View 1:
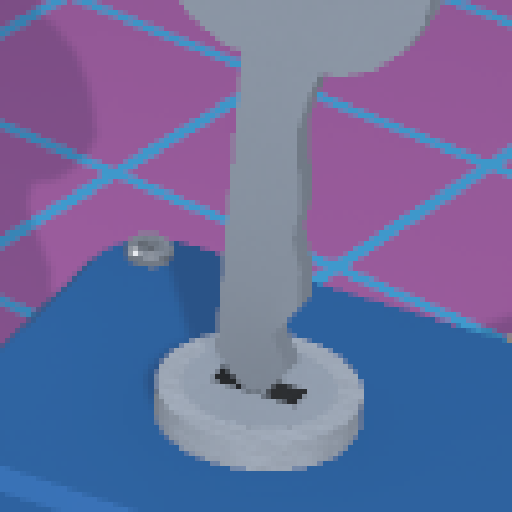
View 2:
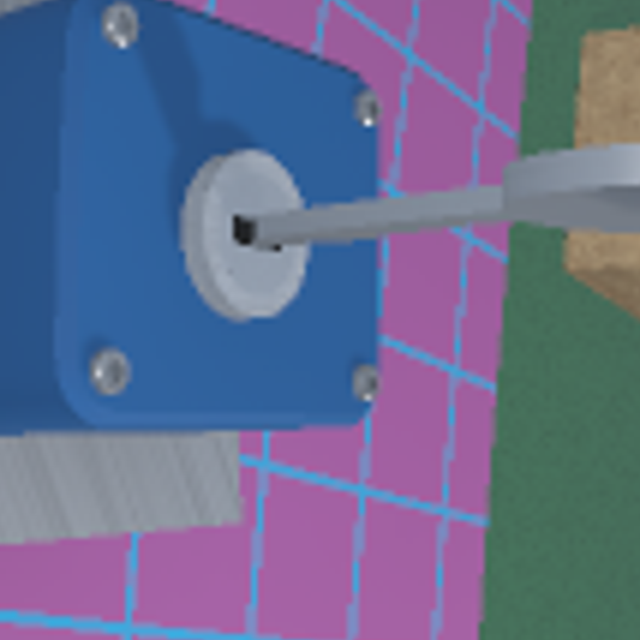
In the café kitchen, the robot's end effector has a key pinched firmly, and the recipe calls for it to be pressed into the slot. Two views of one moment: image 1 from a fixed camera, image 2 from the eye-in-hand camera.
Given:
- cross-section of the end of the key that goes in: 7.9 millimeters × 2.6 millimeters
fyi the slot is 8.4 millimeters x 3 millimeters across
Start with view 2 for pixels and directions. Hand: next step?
It's lined up and straight, so slide it straight in.
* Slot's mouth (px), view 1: x=259, y=385
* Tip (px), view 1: x=259, y=384
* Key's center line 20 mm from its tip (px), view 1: x=277, y=192
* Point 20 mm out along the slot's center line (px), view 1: x=277, y=193
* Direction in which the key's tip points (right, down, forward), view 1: [0.01, 0.83, 0.56]
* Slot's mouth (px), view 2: x=257, y=233
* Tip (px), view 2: x=258, y=234
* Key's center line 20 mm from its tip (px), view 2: x=409, y=215
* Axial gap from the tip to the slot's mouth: 0 mm
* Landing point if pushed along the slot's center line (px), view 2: x=257, y=234
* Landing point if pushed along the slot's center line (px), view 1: x=259, y=385
